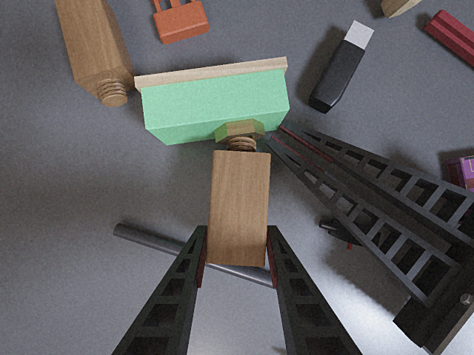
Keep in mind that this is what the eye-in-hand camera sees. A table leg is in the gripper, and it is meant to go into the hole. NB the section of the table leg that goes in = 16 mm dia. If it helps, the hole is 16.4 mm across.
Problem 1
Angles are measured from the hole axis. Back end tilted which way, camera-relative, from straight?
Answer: Toward the camera.

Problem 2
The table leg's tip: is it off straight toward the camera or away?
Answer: Away, by 13.8°.

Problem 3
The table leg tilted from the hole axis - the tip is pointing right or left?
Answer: right

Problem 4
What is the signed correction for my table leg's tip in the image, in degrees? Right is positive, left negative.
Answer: -10.8°

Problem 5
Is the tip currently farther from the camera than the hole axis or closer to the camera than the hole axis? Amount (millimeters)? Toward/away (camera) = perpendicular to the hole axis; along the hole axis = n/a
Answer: Hard to tell from this view: probably between 7.0 mm closer and 4.0 mm farther. I'd look again from closer, or from another side.

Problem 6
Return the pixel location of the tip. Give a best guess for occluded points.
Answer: (242, 142)

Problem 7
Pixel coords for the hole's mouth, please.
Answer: (240, 139)

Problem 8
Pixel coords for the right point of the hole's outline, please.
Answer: (255, 137)

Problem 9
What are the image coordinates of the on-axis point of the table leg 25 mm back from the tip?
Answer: (239, 185)

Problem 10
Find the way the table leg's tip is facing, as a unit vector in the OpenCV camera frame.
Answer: [0.06, -0.95, 0.30]

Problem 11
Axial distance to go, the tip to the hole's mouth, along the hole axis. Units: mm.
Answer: 2.3 mm

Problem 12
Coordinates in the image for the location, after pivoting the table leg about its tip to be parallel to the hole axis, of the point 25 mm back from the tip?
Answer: (249, 186)

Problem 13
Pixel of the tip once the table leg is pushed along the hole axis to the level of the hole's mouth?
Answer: (241, 138)
